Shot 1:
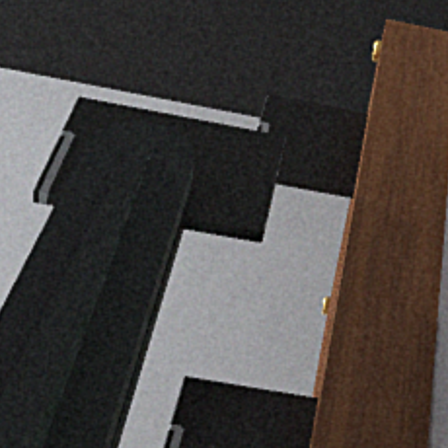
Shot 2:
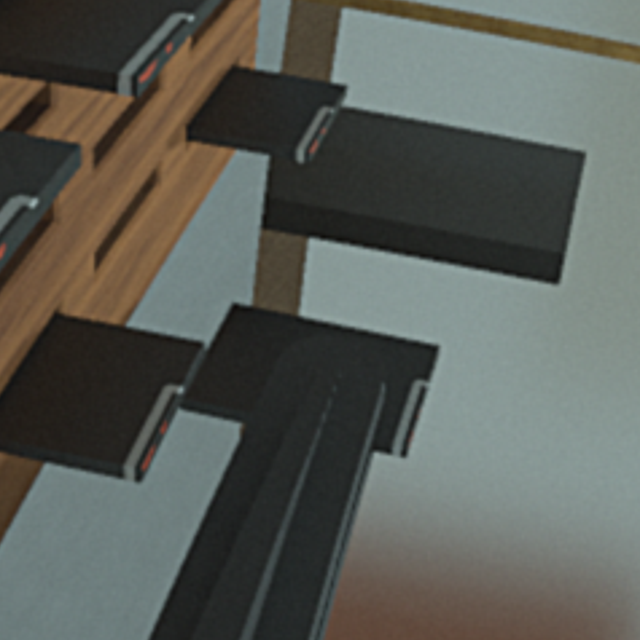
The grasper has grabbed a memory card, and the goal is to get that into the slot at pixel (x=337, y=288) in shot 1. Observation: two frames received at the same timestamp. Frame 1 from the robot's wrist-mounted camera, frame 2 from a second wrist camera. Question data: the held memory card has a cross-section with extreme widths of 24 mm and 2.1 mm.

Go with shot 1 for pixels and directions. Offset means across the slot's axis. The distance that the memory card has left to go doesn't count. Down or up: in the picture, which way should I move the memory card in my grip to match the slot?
down
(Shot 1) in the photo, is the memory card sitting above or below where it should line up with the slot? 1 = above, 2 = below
1
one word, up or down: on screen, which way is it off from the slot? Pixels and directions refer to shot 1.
up
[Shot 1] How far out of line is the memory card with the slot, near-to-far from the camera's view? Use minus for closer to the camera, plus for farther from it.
-13 mm
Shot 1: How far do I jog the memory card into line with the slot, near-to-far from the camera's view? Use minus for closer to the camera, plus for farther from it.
+13 mm
